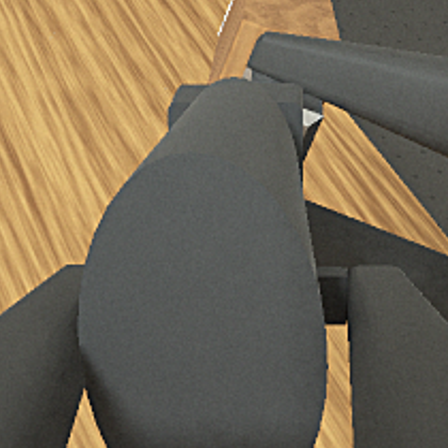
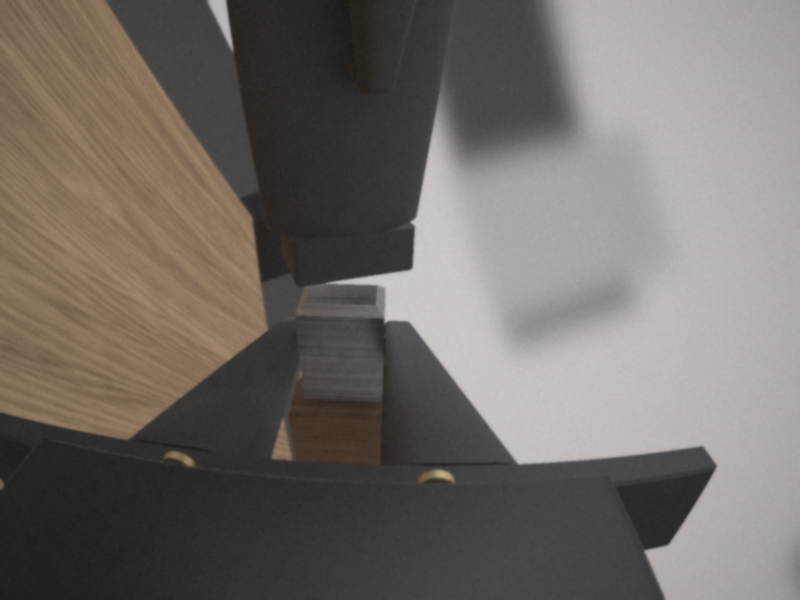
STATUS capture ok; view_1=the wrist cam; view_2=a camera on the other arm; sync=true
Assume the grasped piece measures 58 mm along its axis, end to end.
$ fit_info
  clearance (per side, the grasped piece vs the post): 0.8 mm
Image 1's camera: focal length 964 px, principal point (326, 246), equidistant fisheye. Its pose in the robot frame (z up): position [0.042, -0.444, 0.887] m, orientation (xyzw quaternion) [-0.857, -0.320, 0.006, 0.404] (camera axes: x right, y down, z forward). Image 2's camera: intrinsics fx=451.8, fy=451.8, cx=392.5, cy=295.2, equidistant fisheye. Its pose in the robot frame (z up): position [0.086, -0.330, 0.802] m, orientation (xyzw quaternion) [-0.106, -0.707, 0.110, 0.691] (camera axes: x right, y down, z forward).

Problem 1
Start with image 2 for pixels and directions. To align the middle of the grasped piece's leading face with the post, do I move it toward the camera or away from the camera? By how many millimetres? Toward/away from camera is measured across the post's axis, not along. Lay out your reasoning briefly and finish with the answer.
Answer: Image 2: leading end at (344, 260), post at (342, 293)
Image 1: leading end at (241, 163), post at (264, 159)
Let g be the gap along the axis, d the offset away from image 2's camera, and s the offset to the right in image 2
s ≈ 0.8 mm
In image 2 it looks 7.6 mm out along the axis: 0.86 g + 0.52 d = 7.6
In image 1 it looks -3.7 mm across the axis (right is positive): -0.97 d + 0.23 s = -3.7
Solving: g = 6.4 mm, d = 4.0 mm
So: 4.0 mm toward

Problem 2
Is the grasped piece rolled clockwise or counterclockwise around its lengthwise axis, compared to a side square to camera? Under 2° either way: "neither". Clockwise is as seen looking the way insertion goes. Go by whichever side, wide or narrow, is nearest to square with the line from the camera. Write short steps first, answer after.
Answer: Across its leading end, its midline runs from (288, 268) to (398, 253)
Square to the camera, that would run from (287, 261) to (402, 259)
So it's rolled about 16° counterclockwise
So: Counterclockwise

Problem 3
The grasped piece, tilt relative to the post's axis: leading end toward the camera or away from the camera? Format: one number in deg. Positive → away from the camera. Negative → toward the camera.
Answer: -2

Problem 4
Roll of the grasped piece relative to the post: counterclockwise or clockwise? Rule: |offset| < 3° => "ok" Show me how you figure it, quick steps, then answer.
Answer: Across its leading end, its midline runs from (288, 268) to (398, 253)
Matched to the post, that would run from (288, 259) to (402, 262)
So it's rolled about 22° counterclockwise
So: Counterclockwise
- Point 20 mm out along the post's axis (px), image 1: (263, 209)
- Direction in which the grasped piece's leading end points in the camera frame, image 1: [-0.01, -0.44, 0.90]
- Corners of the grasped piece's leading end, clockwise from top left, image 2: (281, 252), (383, 238), (415, 270), (296, 288)
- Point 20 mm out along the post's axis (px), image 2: (340, 211)
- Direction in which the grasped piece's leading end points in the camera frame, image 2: [-0.03, 0.87, 0.49]
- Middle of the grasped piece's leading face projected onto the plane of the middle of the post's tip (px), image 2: (345, 284)
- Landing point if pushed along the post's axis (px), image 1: (242, 148)

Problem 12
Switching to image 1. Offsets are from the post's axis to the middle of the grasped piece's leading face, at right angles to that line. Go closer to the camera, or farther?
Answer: Farther.

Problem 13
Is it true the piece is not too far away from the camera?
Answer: Yes

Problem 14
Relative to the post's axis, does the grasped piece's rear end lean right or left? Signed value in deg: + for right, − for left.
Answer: -2

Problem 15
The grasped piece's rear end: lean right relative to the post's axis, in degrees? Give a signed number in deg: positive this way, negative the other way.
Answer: -2
